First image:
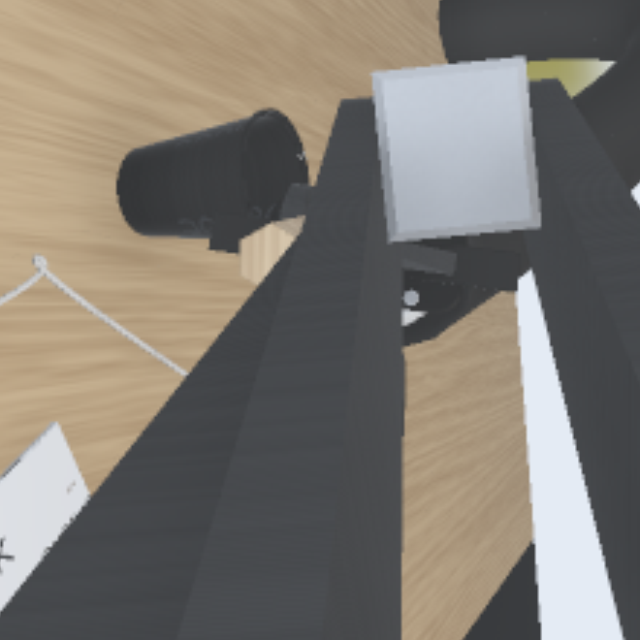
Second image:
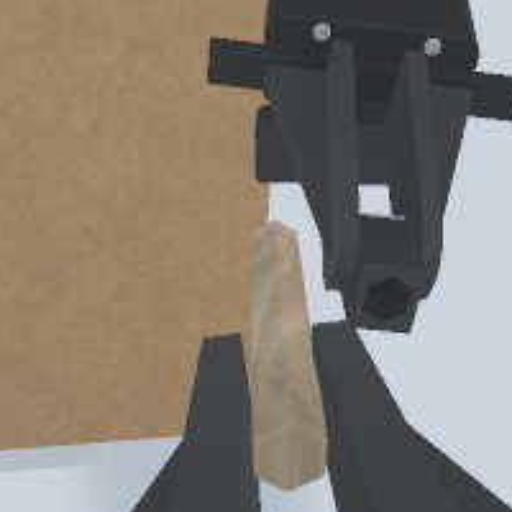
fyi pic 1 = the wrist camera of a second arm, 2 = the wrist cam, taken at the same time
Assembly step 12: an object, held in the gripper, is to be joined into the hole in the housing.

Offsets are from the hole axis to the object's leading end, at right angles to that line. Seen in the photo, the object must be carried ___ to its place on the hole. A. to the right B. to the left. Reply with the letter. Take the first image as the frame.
A
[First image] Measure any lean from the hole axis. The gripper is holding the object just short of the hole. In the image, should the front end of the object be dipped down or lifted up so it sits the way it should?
down
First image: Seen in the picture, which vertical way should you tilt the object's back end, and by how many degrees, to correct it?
Up, 4°
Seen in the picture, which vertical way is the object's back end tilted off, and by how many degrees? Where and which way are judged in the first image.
Down, 4°
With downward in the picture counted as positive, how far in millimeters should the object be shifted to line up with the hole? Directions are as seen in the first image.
-18.0 mm
